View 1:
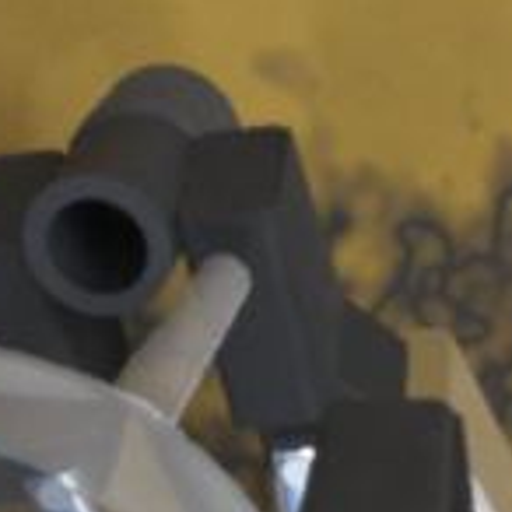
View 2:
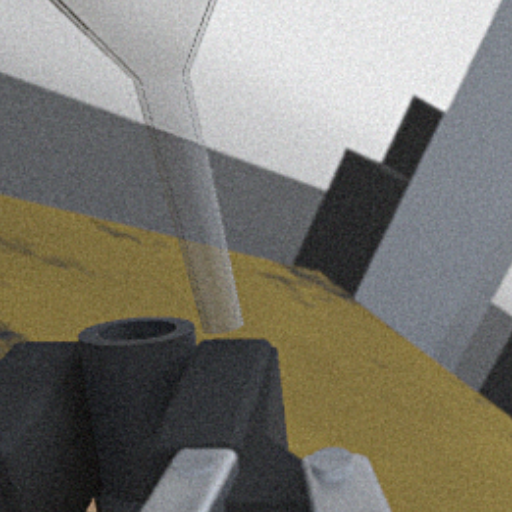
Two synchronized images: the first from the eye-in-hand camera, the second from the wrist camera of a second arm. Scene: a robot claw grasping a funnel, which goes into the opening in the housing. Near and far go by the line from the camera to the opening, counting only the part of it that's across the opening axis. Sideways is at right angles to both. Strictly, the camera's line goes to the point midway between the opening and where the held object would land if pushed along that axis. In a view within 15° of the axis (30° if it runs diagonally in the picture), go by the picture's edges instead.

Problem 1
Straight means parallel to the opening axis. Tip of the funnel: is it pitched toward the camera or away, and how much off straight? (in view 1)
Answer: Toward, 7.0°
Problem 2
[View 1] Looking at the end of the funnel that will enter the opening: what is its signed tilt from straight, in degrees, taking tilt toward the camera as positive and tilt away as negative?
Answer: 7.0°
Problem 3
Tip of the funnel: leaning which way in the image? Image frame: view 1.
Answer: Right
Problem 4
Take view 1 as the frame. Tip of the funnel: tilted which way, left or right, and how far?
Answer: 3.8° to the right
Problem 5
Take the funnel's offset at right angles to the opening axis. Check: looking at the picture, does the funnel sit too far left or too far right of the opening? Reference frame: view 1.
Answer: Too far right
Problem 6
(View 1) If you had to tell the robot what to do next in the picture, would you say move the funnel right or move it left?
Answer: I'd say move it left.
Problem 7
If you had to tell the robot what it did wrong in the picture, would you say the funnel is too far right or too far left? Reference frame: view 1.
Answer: I'd say it's too far right.
